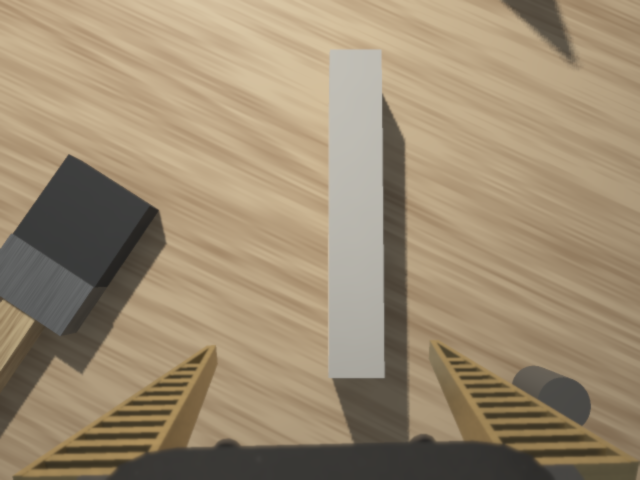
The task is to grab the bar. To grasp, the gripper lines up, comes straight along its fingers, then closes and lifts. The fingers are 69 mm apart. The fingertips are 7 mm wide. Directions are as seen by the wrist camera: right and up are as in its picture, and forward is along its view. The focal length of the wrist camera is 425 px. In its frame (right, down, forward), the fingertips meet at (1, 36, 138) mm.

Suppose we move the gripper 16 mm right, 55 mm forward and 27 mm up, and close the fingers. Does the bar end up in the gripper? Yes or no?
Yes
